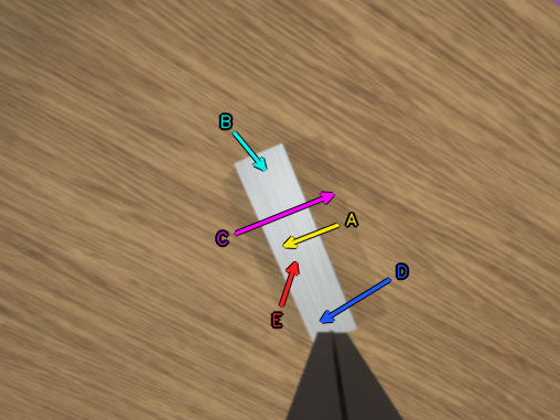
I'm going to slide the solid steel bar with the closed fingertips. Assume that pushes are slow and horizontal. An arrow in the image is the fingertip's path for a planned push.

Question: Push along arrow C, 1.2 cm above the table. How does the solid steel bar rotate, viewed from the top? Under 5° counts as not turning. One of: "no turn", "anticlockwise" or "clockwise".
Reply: clockwise
